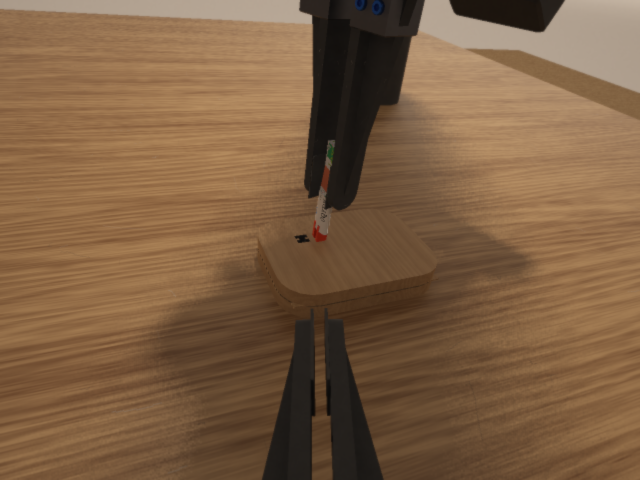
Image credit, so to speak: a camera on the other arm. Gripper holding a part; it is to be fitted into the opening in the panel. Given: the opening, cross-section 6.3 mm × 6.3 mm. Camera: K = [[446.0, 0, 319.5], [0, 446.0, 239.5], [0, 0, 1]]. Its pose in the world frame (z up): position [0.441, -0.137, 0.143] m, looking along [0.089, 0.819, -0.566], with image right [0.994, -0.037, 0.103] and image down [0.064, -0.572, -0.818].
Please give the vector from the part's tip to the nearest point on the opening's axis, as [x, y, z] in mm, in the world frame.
[-8.4, 0.7, 0.0]

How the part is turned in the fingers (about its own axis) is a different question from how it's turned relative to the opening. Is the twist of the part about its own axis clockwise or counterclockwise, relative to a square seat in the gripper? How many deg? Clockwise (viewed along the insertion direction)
Can't tell exactly from this view: somewhere between 40° clockwise and 2° clockwise. A closer look or another angle would help.

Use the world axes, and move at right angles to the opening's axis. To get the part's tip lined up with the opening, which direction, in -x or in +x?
-x

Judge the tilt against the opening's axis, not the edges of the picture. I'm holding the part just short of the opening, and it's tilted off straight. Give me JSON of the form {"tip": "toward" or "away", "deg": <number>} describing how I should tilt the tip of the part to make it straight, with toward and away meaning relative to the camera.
{"tip": "toward", "deg": 5}

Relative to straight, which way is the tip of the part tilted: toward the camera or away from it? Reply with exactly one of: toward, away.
away

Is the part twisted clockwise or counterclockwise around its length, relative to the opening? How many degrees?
Unclear from this view: probably between 19° clockwise and 19° counterclockwise. I'd look again from closer, or from another side.

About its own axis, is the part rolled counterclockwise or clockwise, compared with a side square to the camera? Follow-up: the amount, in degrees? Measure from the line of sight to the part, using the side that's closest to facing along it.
Hard to tell from this view: probably between 14° counterclockwise and 52° counterclockwise. A closer look or another angle would help.

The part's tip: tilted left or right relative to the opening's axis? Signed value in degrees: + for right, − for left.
-2

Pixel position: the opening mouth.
[302, 238]

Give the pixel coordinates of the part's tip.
[318, 238]

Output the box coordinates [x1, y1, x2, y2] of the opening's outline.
[295, 234, 309, 242]

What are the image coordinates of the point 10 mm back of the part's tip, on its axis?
[321, 223]

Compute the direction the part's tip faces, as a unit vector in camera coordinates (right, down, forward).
[-0.14, 0.76, 0.63]

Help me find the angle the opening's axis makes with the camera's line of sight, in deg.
55

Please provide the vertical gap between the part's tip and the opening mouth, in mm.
1

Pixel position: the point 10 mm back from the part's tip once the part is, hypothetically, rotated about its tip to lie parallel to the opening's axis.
[320, 222]

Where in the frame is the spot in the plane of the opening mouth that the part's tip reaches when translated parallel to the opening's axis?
[318, 240]
